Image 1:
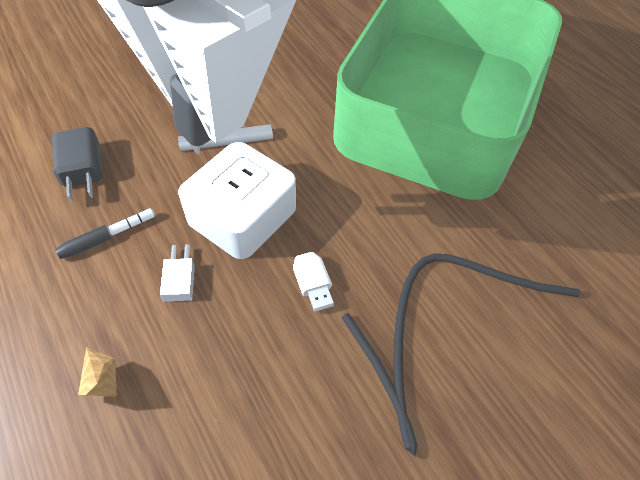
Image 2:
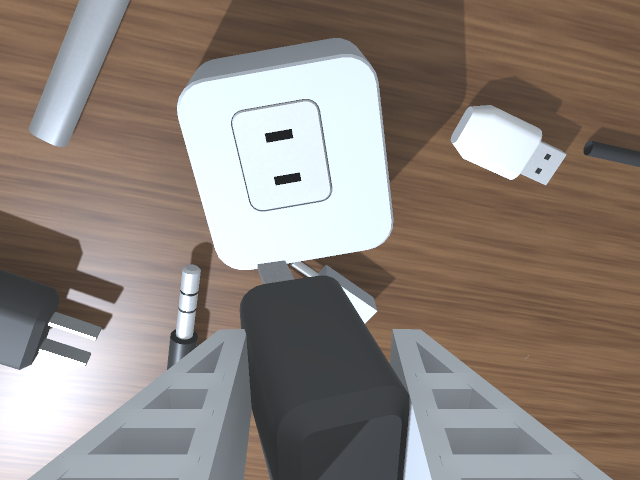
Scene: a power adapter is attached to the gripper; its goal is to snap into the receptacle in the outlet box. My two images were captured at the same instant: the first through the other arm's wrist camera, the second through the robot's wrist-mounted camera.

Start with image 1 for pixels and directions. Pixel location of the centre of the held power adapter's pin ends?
(204, 144)
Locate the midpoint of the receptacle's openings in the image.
(240, 178)
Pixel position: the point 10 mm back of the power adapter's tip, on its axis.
(204, 134)
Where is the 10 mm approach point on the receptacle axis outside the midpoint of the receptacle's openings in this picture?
(239, 167)
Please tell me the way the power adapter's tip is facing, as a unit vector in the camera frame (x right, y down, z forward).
[-0.19, 0.41, 0.89]
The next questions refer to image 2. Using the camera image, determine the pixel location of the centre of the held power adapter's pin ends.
(272, 288)
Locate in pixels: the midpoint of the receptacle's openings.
(283, 157)
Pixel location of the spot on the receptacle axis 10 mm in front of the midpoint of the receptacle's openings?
(283, 170)
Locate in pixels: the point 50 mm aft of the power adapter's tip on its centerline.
(341, 454)
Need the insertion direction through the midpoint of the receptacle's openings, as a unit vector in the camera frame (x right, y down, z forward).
[-0.06, -0.46, 0.89]
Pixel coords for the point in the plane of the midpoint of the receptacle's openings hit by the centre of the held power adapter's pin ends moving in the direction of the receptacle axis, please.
(273, 215)
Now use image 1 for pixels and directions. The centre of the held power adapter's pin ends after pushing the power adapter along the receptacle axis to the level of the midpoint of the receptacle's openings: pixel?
(214, 190)
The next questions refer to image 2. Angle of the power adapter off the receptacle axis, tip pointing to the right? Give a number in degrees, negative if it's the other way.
-13
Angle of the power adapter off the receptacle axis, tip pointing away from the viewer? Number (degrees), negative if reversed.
1
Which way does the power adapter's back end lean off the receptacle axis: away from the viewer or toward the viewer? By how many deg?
toward, 1°
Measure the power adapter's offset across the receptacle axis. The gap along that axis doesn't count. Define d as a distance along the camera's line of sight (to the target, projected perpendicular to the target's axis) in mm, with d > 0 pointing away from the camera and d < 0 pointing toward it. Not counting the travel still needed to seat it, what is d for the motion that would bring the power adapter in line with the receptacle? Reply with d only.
-18
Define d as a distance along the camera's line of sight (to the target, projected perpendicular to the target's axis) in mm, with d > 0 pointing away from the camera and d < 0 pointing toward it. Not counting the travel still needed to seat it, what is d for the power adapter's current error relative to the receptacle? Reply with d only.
18
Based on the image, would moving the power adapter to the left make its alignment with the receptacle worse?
Yes
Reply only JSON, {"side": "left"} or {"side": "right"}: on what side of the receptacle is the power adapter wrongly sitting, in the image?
{"side": "left"}
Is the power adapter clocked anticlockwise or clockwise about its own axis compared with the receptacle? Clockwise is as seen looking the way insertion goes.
clockwise
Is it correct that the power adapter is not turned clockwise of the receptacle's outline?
No
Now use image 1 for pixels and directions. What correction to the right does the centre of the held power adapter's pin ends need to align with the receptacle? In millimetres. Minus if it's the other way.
17
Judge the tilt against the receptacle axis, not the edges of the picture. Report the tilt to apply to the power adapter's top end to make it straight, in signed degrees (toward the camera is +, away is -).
-11°
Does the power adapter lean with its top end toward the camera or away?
toward
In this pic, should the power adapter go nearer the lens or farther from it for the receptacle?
Farther
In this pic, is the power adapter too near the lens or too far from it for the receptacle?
Too near
